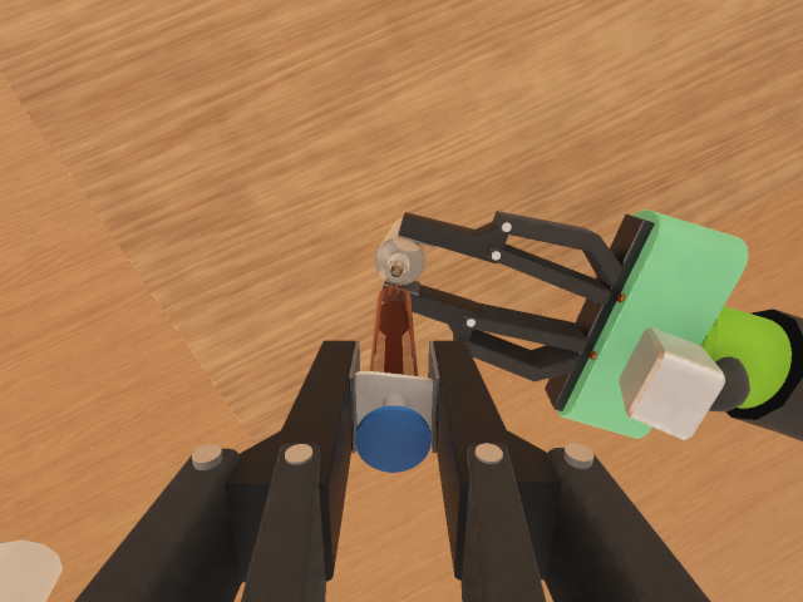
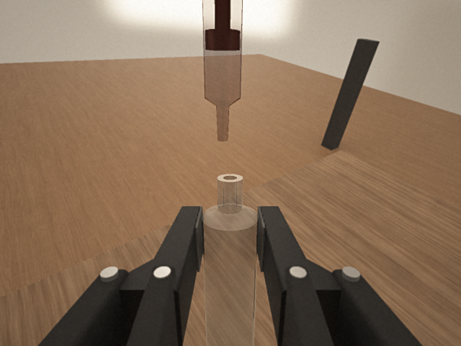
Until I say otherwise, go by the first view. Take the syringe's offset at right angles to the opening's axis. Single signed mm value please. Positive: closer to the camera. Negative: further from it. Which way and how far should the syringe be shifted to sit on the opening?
3.0

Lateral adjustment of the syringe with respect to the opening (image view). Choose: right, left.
Left

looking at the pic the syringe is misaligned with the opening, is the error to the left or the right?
to the right

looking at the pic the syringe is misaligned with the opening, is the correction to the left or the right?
to the left

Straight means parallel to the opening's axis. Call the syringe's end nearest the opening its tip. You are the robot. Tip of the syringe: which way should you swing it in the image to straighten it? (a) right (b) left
a
